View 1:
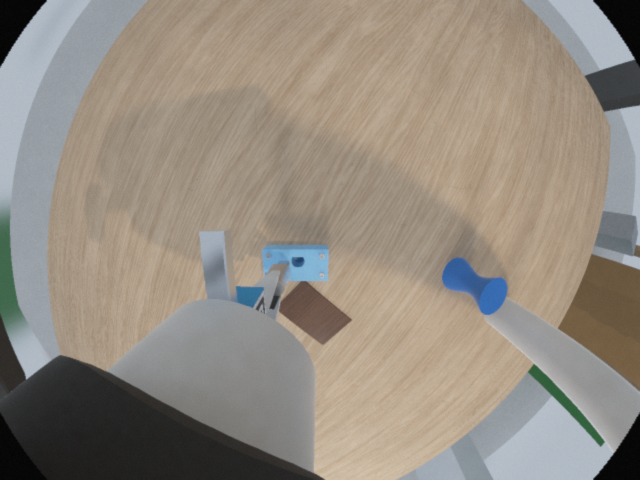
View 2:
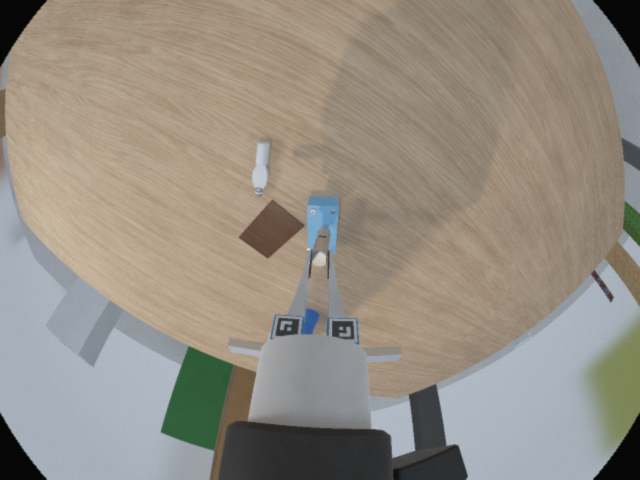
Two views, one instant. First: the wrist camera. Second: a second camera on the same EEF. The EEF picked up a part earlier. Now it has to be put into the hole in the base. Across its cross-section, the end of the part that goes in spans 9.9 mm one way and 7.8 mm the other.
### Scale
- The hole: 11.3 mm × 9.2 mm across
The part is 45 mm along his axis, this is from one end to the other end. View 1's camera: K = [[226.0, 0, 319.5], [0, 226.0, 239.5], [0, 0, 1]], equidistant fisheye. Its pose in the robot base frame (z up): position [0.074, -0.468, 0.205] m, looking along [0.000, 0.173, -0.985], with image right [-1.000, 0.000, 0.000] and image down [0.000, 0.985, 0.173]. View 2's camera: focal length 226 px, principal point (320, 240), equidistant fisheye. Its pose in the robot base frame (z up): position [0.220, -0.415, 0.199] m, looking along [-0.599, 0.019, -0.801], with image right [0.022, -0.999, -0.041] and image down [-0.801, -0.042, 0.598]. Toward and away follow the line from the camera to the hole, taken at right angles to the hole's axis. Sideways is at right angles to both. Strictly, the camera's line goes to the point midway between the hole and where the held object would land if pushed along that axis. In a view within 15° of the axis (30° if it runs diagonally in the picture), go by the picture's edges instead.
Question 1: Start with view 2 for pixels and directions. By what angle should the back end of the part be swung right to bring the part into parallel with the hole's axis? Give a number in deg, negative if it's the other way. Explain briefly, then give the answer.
Leading end at (326, 228)
30 mm back along its center line: (321, 246)
If it were straight, that would be at (325, 248)
The difference has a component of 3.7 px left
At about 1.22 px/mm, that's 3.7 / 1.22 = 3.0 mm
Its back end leans asin(3.0 / 30) = 6° that way, so its leading end points right
So: 6
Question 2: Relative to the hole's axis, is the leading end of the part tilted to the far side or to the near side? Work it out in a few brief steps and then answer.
If it were straight, the part would be seen about 34° from end-on
It's seen about 32° from end-on
Its back end leans 34 - 32 = 2° to the near side, so its leading end points to the far side
So: far side
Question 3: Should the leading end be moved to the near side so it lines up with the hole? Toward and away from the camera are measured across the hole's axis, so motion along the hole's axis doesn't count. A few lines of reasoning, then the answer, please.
View 2: leading end at (326, 228), hole at (326, 234)
View 1: leading end at (284, 263), hole at (297, 261)
Let g be the gap along the axis, d the offset away from view 2's camera, and s the offset to the right in view 2
s ≈ -0.3 mm
In view 2 it looks -5.5 mm out along the axis: 0.58 g + 0.82 d = -5.5
In view 1 it looks -10.1 mm across the axis (right is positive): 0.93 d - 0.36 s = -10.1
Solving: g = 6.0 mm, d = -11.0 mm
So: no
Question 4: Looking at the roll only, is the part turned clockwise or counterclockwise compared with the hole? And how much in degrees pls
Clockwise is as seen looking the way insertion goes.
0°
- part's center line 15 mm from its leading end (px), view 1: (280, 270)
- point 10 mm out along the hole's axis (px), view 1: (296, 264)
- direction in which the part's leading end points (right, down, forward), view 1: [0.04, -0.27, 0.96]
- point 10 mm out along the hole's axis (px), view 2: (326, 240)
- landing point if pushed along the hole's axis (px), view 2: (326, 224)
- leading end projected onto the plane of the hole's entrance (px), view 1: (285, 261)
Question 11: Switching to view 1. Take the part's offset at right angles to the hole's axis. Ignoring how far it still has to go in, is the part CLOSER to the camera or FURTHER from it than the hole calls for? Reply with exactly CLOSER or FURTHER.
FURTHER
